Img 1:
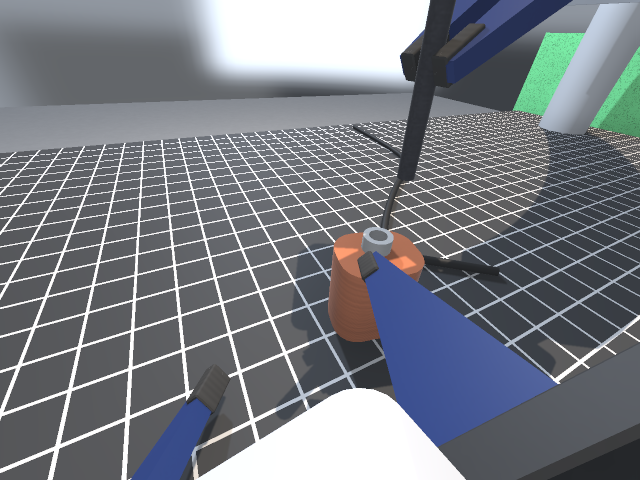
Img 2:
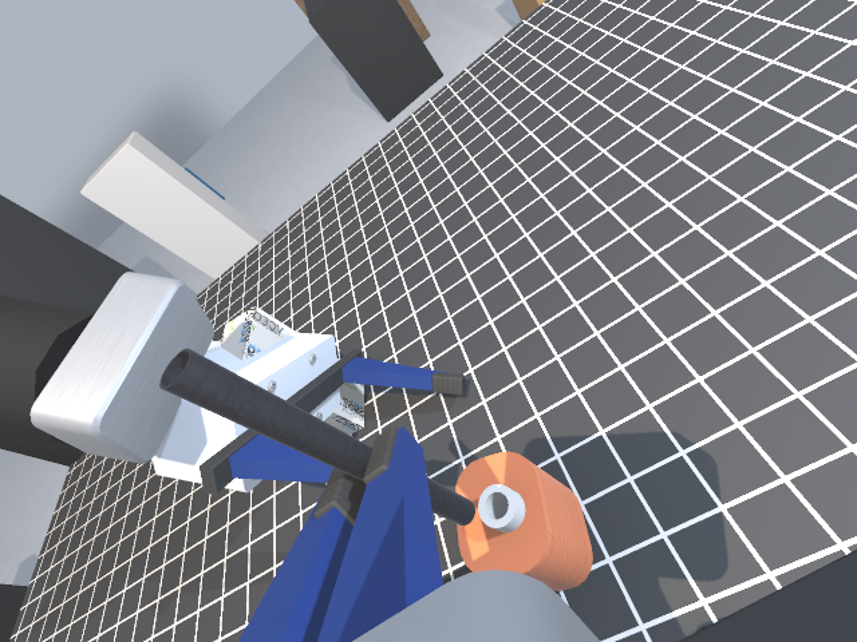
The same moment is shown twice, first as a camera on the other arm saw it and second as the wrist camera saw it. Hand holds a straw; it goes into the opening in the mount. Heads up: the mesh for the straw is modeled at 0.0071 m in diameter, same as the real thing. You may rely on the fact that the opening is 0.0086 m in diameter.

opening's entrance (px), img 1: (378, 235)
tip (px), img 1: (405, 177)
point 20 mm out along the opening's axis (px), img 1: (386, 196)
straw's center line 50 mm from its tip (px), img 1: (438, 21)
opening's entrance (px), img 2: (496, 505)
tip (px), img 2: (464, 512)
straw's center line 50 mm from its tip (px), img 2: (339, 450)
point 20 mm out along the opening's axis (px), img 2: (466, 490)
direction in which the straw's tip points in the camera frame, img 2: [0.56, 0.52, 0.64]
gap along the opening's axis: 27 mm
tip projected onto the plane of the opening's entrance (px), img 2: (507, 530)
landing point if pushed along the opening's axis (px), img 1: (392, 230)

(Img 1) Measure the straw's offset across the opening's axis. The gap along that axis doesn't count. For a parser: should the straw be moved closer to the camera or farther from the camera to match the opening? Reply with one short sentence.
It should be moved closer to the camera.

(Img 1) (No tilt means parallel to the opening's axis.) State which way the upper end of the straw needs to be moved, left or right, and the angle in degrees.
Right, 1.9 degrees

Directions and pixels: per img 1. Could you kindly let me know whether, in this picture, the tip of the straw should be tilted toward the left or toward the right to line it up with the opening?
The tip should be tilted toward the left.

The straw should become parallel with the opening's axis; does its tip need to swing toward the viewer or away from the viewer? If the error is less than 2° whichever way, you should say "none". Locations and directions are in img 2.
none

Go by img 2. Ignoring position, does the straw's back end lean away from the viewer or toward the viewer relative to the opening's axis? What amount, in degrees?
away, 1.4°

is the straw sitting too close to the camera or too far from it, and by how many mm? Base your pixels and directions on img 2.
too close to the camera, 6 mm

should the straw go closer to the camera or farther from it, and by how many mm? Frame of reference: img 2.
farther from the camera, 6 mm
